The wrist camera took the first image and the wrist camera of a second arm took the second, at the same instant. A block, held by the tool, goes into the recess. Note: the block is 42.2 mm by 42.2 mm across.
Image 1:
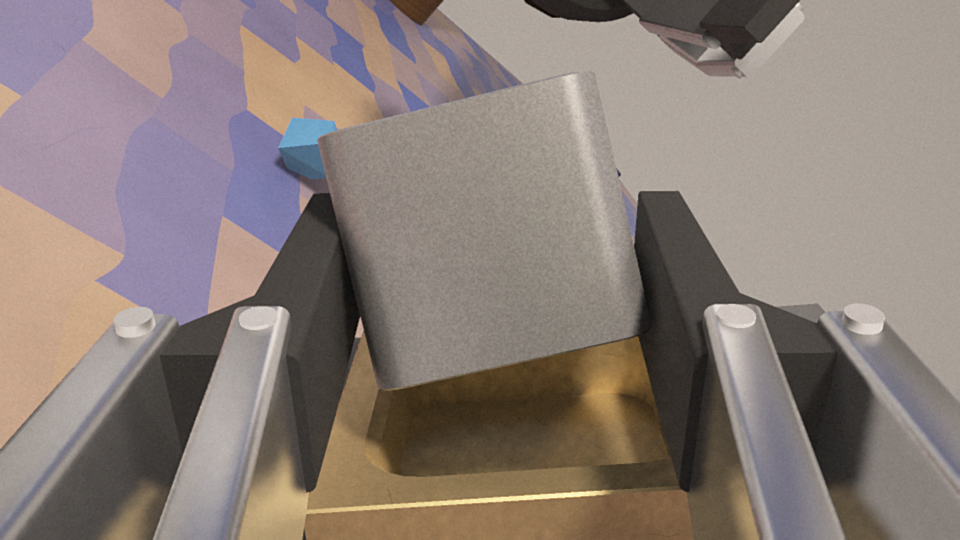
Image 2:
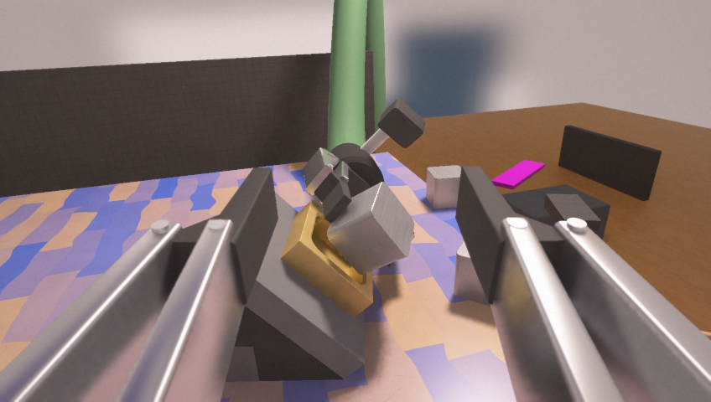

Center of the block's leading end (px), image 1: (516, 341)
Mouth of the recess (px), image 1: (526, 383)
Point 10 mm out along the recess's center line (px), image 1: (522, 331)
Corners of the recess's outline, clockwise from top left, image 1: (402, 334), (645, 316), (697, 451), (369, 472)
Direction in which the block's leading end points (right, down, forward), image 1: [0.23, 0.97, 0.06]
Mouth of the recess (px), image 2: (340, 246)
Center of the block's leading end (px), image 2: (351, 238)
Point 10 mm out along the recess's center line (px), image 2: (350, 238)
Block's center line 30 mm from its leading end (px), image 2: (384, 222)
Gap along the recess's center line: 10 mm
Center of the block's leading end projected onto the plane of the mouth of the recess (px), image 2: (342, 246)
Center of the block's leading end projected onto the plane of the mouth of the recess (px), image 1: (520, 391)

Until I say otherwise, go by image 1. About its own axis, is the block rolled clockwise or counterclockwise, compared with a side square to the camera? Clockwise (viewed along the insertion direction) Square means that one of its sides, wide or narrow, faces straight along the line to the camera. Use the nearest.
Clockwise

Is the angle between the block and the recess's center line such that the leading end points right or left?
Right

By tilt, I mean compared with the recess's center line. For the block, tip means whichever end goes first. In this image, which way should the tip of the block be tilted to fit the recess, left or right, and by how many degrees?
Left, 8 degrees

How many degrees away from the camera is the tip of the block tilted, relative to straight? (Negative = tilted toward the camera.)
-17°

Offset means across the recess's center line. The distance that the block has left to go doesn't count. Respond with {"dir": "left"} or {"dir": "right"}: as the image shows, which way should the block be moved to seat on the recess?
{"dir": "right"}

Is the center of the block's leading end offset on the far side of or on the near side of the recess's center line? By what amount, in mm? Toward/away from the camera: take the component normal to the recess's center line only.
Near side, 3 mm

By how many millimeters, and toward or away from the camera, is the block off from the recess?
3 mm toward the camera.
